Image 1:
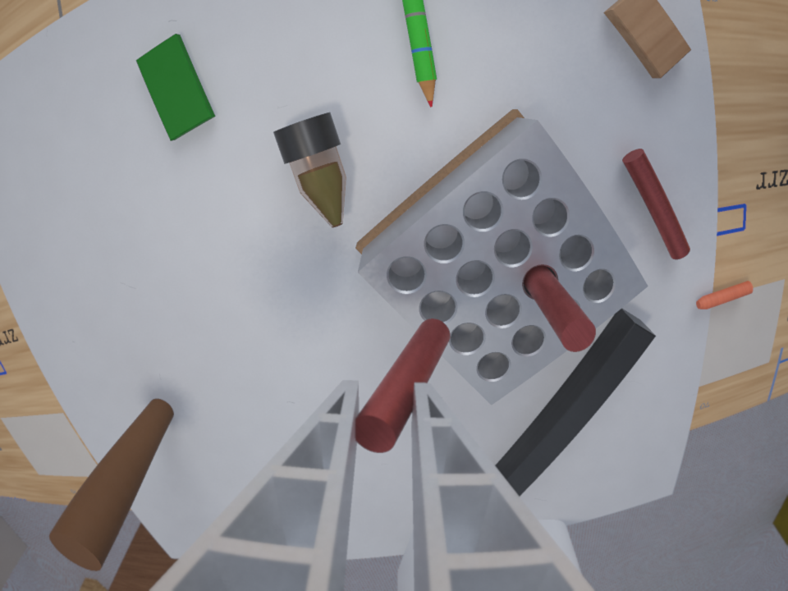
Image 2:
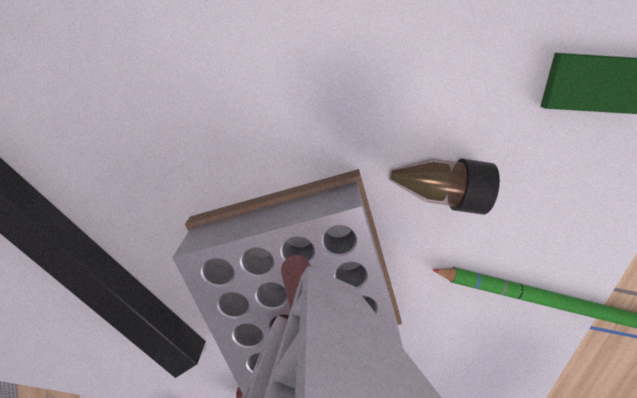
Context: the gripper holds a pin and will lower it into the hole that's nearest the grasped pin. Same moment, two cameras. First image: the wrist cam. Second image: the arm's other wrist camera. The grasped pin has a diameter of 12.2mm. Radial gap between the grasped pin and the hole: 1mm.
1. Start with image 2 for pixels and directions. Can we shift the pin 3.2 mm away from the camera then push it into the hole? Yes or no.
No. Swing the pin's tail end 8.0° left and 17.2° away from the camera, pivoting on its tip. Then make that move, and slide it straight in.
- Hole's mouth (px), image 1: [438, 308]
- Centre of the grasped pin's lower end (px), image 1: [434, 333]
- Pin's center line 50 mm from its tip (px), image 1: [388, 410]
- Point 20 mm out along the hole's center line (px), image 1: [442, 332]
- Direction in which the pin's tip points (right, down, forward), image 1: [0.33, -0.35, 0.88]
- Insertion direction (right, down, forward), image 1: [0.01, -0.41, 0.91]
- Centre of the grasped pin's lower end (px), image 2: [296, 269]
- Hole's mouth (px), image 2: [297, 251]
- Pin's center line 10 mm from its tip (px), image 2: [298, 277]
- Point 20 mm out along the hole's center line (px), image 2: [294, 276]
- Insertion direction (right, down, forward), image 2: [0.01, -0.41, 0.91]
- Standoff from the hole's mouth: 19.7 mm
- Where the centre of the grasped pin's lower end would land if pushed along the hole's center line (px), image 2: [298, 245]
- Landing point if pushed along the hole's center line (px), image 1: [430, 310]
